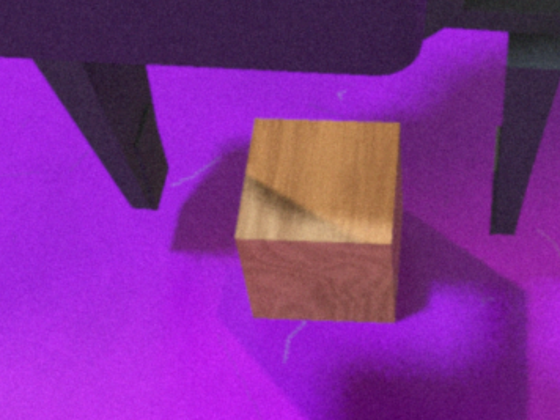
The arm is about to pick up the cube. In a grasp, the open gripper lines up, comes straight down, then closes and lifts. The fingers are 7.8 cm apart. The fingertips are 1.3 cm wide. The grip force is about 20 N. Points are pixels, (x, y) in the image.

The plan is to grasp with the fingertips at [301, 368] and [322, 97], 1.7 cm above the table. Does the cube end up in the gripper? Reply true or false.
true
